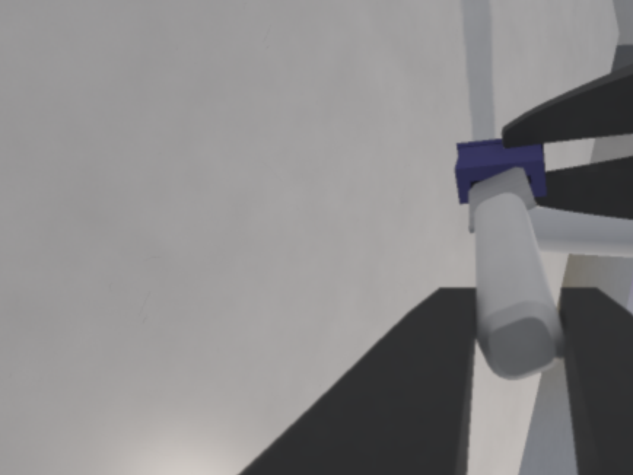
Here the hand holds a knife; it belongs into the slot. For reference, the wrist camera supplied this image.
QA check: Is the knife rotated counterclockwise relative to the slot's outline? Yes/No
Yes
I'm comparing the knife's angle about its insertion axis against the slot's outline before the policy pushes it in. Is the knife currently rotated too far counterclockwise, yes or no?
Yes.
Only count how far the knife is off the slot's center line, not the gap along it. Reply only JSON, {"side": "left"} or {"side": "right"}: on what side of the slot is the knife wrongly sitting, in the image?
{"side": "left"}
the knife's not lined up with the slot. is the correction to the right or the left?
to the right
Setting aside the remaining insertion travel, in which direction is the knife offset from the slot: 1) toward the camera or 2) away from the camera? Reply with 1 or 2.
1
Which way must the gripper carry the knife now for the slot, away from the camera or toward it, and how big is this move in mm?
Away from the camera, 2 mm.
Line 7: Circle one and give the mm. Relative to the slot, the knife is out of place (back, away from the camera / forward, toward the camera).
Forward, toward the camera, 2 mm
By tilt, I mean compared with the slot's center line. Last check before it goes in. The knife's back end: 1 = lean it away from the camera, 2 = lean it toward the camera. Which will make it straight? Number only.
1
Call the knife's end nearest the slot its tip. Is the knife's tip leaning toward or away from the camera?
It's leaning away from the camera.
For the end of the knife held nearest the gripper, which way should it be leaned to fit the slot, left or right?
left
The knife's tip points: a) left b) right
a
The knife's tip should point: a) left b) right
b
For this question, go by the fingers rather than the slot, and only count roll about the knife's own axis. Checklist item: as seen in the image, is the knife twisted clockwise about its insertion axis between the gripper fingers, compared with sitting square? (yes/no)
No
